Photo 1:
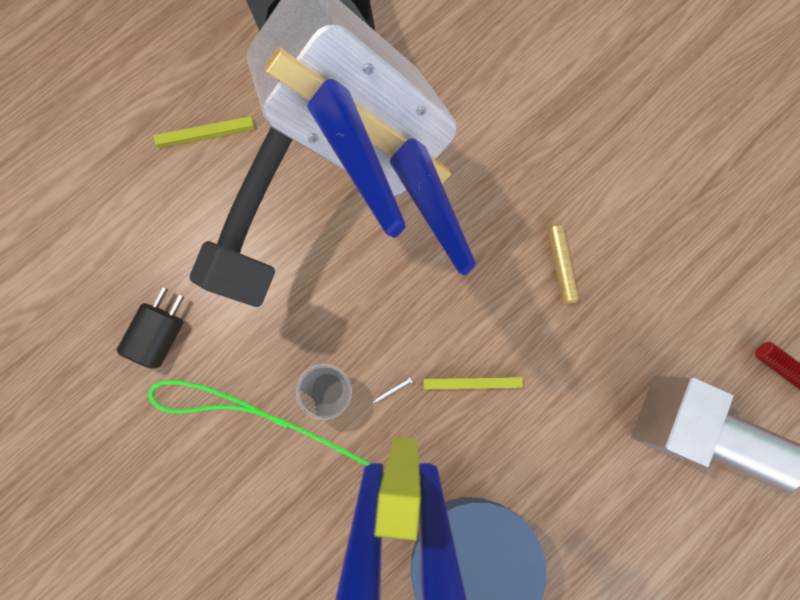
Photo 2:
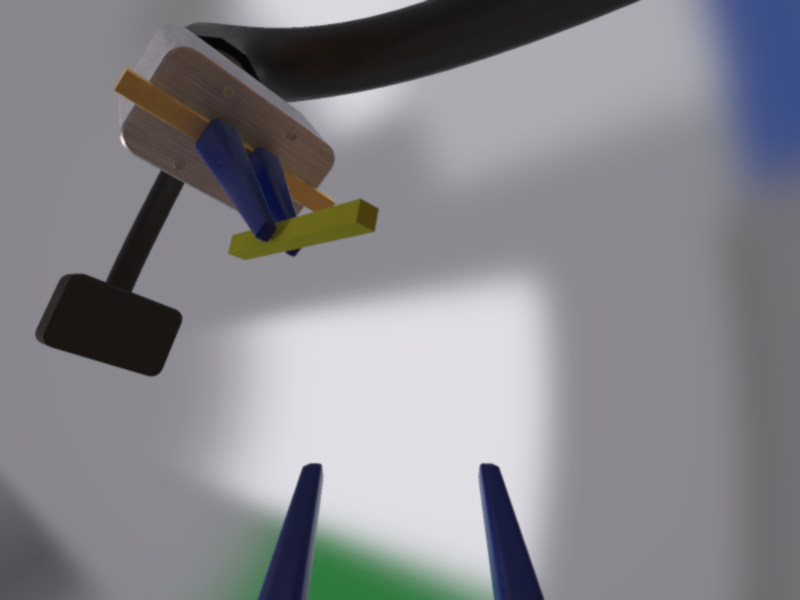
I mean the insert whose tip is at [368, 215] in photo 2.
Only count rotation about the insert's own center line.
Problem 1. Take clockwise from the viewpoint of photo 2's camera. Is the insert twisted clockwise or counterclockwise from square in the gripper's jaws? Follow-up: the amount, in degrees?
6° counterclockwise
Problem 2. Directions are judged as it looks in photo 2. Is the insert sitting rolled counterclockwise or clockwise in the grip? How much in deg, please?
6° counterclockwise
